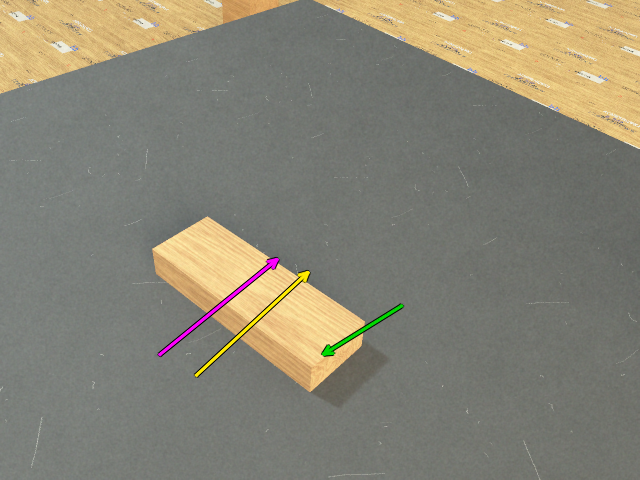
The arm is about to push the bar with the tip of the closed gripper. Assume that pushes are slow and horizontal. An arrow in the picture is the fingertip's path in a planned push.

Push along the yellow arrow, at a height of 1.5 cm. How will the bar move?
It slides, and turns counterclockwise by about 45° (seen from above).

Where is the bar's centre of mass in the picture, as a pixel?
[253, 296]
